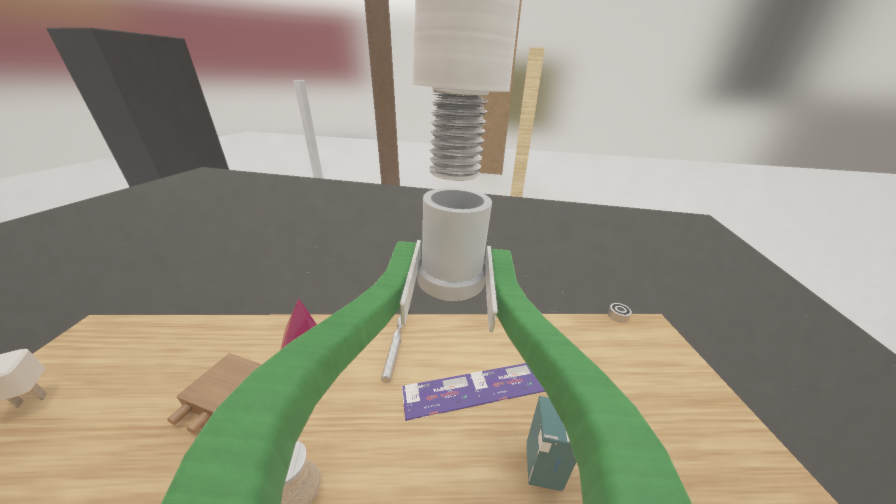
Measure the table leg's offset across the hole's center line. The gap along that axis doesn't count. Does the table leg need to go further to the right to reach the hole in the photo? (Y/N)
Y
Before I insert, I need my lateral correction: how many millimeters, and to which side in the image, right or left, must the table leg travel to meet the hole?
1.6 mm, right
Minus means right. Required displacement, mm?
-1.6 mm
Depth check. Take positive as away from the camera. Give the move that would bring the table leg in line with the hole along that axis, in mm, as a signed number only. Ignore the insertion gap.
-2.6
